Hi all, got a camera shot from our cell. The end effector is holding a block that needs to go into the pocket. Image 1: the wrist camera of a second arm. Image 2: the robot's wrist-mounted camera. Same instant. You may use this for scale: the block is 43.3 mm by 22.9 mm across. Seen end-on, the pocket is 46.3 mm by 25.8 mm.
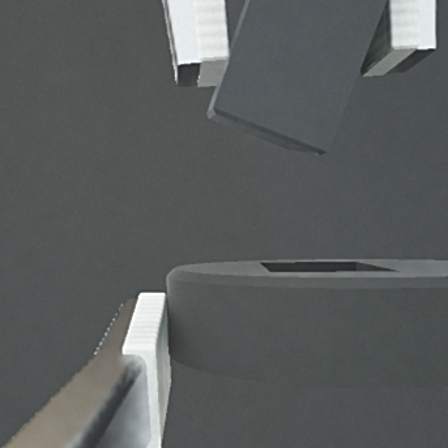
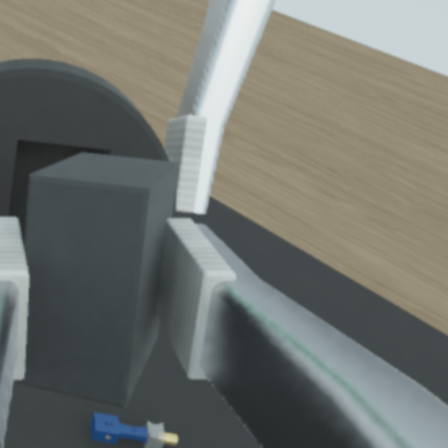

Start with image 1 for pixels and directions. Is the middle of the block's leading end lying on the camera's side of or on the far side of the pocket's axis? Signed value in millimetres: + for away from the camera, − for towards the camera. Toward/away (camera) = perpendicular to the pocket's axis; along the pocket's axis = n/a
-9
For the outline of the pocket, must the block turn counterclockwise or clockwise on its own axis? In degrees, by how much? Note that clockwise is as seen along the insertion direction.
5° clockwise
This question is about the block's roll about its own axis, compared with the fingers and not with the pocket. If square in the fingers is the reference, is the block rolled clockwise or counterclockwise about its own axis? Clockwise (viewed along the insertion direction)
Clockwise
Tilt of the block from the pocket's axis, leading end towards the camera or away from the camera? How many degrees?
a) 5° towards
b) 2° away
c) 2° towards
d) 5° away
d
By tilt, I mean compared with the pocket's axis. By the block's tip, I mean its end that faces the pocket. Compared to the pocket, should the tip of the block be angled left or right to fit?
Right.
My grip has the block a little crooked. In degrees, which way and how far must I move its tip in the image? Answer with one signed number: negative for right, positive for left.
-21°
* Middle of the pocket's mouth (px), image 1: (319, 266)
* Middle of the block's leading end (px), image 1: (257, 134)
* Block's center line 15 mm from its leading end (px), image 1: (282, 65)
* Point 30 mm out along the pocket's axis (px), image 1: (320, 134)
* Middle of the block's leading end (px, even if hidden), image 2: (120, 245)
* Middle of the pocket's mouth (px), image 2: (52, 222)
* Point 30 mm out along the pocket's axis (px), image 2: (57, 267)
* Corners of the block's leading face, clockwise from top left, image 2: (86, 156), (174, 165), (154, 332), (72, 317)
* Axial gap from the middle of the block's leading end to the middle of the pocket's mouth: 29 mm
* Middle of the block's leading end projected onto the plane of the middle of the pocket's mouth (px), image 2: (107, 204)
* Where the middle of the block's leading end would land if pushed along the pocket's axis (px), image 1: (258, 268)
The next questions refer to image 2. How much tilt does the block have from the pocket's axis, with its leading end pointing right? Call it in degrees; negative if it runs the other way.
+17
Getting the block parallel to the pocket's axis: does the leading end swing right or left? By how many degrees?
17° left
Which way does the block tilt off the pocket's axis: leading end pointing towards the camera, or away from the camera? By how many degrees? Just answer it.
14° away
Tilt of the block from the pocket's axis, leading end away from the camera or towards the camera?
Away
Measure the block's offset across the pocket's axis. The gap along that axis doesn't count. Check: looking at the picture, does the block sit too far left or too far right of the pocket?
Too far right
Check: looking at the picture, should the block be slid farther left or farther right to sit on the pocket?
Farther left
